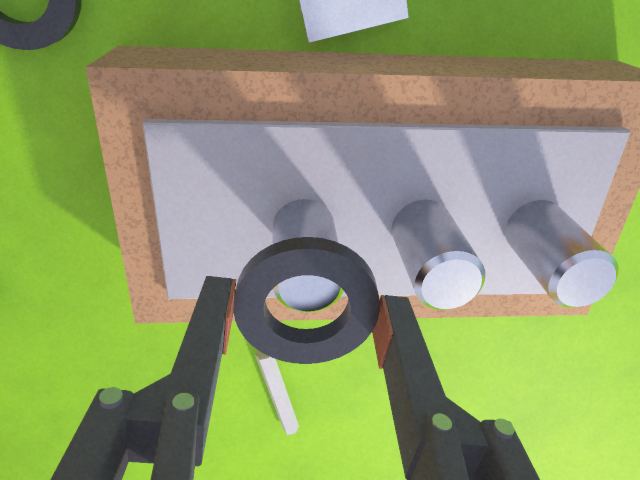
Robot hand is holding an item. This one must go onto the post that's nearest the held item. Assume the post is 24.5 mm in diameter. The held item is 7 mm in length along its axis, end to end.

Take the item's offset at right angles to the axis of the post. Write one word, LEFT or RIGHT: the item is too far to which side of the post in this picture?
LEFT
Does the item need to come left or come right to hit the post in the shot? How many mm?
Right, 1.3 mm
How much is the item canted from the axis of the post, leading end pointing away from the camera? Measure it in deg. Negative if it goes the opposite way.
0
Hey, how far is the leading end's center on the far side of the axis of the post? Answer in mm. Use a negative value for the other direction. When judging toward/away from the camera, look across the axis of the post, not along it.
1.7
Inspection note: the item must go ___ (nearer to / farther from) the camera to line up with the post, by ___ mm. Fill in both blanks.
Nearer to, 1.7 mm
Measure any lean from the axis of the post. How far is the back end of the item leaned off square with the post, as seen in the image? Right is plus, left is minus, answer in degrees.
-2°
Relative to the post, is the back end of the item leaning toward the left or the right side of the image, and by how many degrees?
Toward the left side, 2 degrees
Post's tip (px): (309, 286)
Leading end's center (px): (306, 296)
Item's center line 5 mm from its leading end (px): (307, 306)
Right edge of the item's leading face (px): (377, 291)
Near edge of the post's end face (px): (307, 260)
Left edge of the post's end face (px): (278, 290)
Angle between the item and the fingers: 0°
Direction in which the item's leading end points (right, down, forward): [-0.04, -0.52, 0.86]
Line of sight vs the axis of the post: 37°
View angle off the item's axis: 38°
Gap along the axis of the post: 3.0 mm
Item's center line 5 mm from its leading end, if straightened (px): (307, 306)
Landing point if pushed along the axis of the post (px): (306, 291)
